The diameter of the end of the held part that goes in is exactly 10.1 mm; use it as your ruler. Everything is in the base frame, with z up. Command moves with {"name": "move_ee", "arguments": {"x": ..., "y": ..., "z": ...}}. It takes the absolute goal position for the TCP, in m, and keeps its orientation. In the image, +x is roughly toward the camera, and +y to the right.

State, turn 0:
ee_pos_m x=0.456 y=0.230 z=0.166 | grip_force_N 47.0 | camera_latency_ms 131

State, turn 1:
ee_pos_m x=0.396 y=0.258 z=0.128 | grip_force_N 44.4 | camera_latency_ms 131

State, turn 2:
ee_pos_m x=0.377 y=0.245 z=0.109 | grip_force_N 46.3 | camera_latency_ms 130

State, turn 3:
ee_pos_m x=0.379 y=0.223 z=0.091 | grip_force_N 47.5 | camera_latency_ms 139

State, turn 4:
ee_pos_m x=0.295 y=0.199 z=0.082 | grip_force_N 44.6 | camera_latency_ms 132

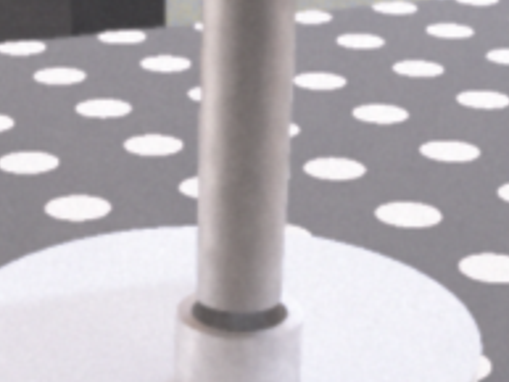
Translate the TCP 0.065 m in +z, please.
{"name": "move_ee", "arguments": {"x": 0.295, "y": 0.199, "z": 0.147}}
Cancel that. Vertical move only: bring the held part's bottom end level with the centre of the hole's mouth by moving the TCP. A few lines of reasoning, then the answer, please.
Now at x=0.295 y=0.199 z=0.082
Move by x=0.000 y=0.000 z=-0.002
x: 0.295 + 0.000 = 0.295
y: 0.199 + 0.000 = 0.199
z: 0.082 - 0.002 = 0.080
=> {"name": "move_ee", "arguments": {"x": 0.295, "y": 0.199, "z": 0.080}}
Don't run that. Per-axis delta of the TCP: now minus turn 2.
x=-0.082 y=-0.046 z=-0.027
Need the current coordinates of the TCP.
x=0.295 y=0.199 z=0.082
